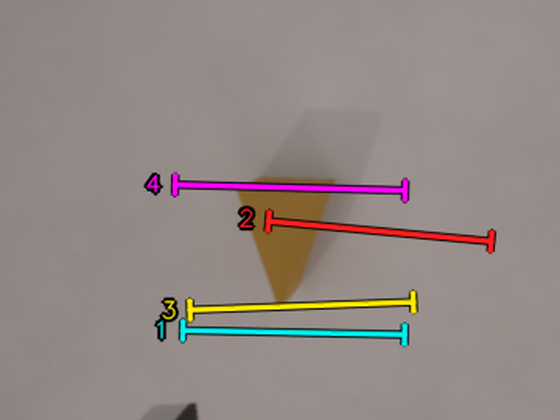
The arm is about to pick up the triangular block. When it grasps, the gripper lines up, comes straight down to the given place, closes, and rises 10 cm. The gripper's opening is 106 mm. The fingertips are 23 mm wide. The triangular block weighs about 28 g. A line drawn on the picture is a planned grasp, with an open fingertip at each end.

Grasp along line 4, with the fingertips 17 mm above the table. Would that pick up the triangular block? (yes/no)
yes
